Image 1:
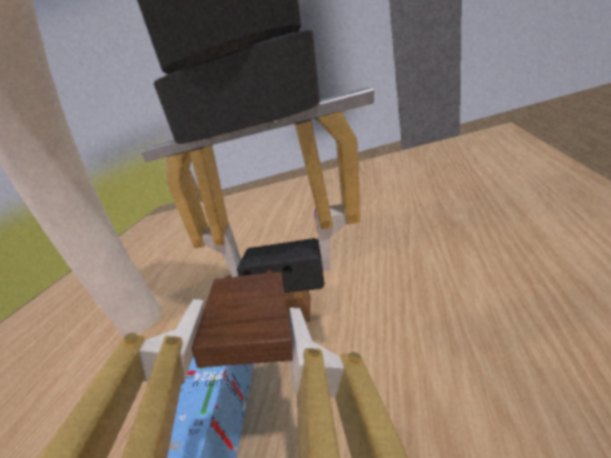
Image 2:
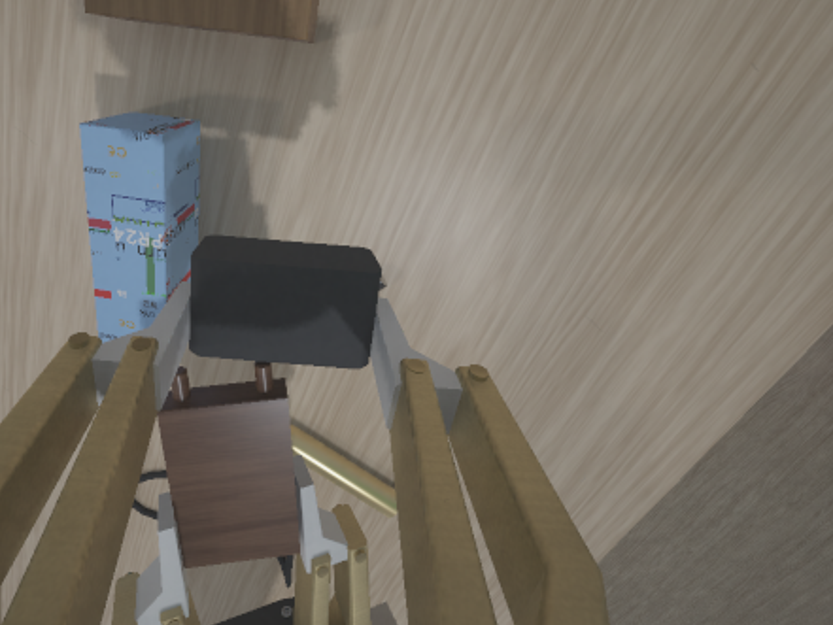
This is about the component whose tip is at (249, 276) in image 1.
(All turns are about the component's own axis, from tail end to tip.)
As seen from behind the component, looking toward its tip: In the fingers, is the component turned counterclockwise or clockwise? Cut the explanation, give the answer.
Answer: Counterclockwise
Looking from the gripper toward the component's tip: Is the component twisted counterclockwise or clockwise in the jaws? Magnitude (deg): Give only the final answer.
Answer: Counterclockwise, 12 degrees
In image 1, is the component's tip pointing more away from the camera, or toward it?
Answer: Away
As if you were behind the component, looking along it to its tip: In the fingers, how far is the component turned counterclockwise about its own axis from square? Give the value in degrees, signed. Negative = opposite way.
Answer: 12
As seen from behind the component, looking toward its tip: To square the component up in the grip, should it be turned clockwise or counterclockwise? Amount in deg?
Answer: Clockwise, 12 degrees
